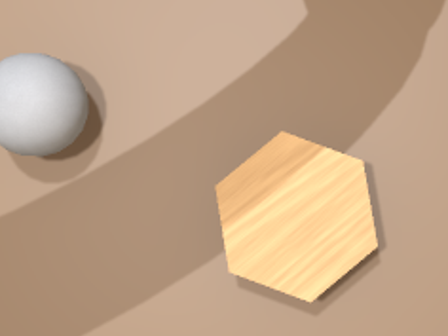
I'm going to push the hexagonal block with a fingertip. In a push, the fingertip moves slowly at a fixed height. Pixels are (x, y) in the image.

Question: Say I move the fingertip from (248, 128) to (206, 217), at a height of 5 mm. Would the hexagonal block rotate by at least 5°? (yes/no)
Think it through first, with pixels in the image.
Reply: In the image, it goes mostly down.
The center of mass is at (297, 216).
The push's line passes left of the center of mass.
Pushing down, left of the center of mass, turns it counterclockwise.
Answer: yes
